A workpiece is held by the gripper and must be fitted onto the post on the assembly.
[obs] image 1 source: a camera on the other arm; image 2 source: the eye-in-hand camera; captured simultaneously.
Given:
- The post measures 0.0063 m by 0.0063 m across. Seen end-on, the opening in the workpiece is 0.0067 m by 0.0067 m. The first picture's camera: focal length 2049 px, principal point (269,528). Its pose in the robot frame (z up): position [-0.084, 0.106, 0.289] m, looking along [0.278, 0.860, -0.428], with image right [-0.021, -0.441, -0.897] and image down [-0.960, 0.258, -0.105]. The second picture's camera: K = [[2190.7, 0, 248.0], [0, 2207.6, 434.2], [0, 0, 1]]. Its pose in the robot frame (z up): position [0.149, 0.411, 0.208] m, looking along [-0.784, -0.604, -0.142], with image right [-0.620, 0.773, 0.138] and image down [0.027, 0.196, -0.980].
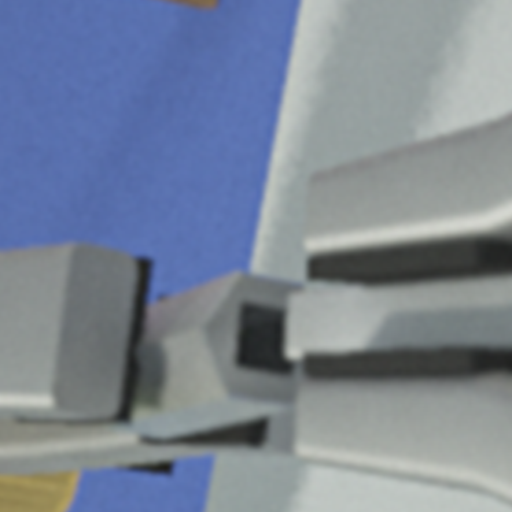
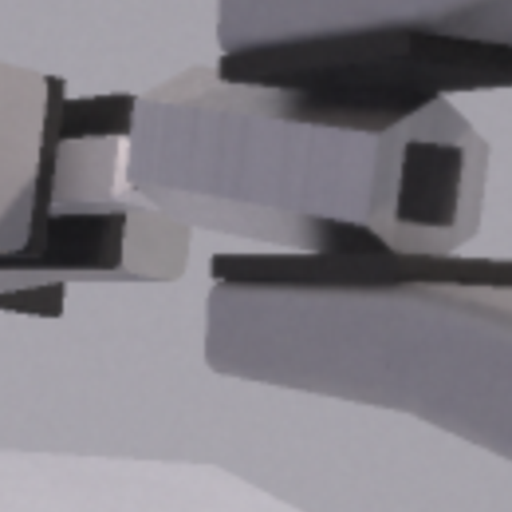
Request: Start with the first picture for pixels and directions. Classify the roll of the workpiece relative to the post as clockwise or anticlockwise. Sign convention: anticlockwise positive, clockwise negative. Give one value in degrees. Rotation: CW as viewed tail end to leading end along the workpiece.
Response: 6

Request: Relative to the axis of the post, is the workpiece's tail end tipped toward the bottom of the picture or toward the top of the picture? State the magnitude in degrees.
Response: 6° down

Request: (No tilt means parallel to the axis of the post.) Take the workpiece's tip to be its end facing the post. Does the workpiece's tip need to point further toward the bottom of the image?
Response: Yes

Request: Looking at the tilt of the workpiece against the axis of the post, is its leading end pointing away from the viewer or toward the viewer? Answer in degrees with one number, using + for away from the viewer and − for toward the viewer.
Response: -7

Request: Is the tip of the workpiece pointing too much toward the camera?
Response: Yes

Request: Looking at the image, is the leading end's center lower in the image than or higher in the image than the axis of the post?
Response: Lower

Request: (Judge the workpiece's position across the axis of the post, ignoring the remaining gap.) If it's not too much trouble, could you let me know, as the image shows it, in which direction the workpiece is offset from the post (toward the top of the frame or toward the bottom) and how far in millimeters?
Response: Toward the bottom of the frame, 0.9 mm

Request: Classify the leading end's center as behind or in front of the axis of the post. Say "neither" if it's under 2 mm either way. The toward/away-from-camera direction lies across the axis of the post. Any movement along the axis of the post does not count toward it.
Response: In front

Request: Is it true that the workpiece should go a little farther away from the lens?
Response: Yes
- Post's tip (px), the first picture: (307,327)
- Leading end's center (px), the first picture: (267,339)
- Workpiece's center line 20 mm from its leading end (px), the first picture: (187,363)
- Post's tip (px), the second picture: (151,172)
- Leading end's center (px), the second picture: (182,144)
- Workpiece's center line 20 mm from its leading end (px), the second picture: (320,166)
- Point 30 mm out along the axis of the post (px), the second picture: (342,159)
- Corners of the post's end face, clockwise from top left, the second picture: (131,139), (177,150), (170,204), (124,195)
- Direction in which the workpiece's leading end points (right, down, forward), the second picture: [-0.62, -0.20, 0.76]
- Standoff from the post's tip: 2.9 mm
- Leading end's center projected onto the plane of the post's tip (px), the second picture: (165,145)
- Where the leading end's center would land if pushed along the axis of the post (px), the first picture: (283,338)

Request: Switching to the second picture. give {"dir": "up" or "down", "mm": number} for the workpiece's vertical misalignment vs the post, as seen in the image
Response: {"dir": "up", "mm": 2.4}

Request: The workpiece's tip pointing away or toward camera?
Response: toward

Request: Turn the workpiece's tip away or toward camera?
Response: away
